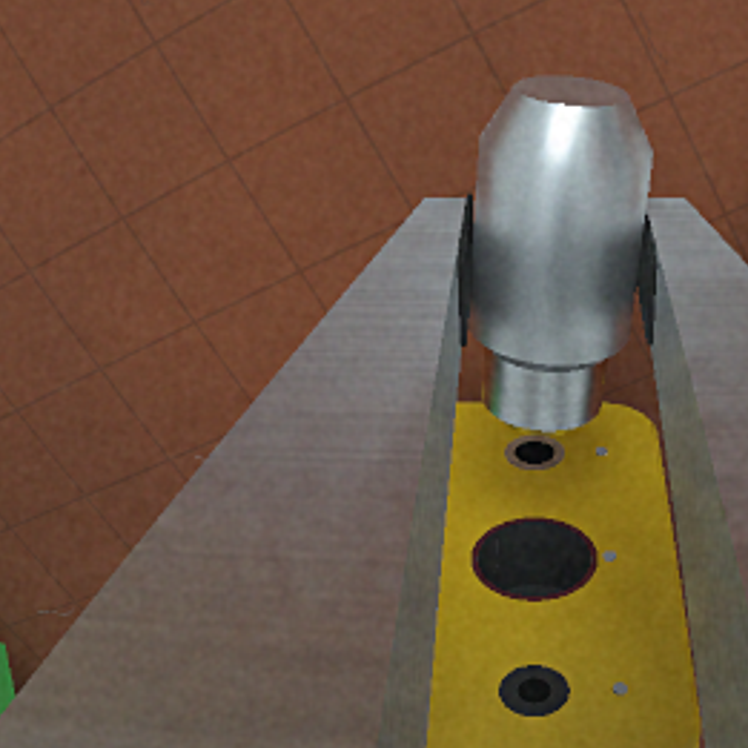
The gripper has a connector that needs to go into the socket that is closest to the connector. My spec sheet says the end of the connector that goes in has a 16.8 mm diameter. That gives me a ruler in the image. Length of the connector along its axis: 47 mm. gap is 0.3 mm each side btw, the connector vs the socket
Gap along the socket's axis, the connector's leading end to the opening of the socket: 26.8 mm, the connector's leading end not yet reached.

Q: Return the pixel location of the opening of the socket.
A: (534, 557)

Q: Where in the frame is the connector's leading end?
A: (539, 413)

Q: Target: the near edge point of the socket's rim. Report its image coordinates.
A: (534, 596)

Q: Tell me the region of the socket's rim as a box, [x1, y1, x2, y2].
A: [477, 522, 591, 596]

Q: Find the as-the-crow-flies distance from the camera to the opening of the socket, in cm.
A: 17.5 cm

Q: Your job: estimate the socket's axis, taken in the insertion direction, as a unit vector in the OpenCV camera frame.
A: [0.00, 0.90, 0.44]

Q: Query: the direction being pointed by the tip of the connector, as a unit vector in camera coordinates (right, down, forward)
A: [-0.08, 0.92, 0.39]

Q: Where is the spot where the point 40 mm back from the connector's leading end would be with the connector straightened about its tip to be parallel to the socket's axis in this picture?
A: (540, 146)

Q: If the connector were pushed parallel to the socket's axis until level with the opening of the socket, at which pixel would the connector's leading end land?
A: (539, 555)

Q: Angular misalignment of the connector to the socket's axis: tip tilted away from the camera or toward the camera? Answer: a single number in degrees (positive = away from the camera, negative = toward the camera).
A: -3

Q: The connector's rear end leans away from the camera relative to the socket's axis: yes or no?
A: Yes

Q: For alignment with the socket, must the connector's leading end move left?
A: Yes

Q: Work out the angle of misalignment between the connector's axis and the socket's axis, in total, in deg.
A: 6°

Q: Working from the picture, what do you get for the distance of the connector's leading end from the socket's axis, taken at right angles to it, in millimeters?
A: 1 mm
